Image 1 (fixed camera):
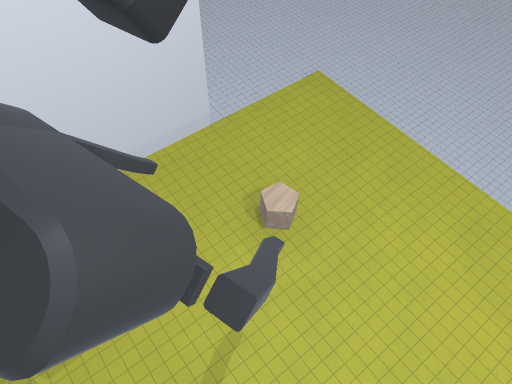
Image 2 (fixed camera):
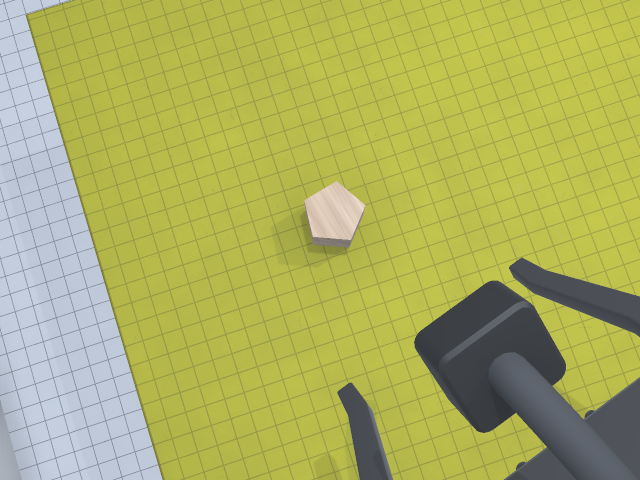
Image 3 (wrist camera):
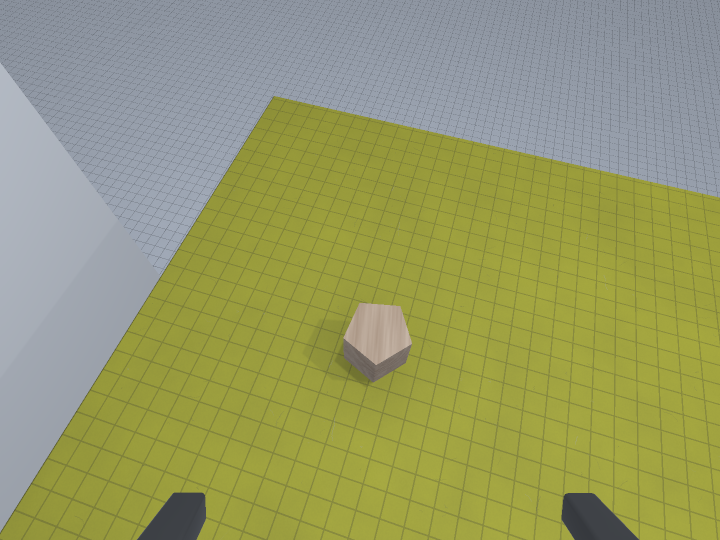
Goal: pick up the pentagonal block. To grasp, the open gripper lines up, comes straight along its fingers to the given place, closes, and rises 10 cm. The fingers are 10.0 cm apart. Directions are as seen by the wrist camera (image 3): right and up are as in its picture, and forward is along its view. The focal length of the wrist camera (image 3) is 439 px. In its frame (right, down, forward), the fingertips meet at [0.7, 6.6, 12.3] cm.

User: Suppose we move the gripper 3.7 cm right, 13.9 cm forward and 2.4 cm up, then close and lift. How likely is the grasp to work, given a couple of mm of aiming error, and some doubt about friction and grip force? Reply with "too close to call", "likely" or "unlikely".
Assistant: unlikely
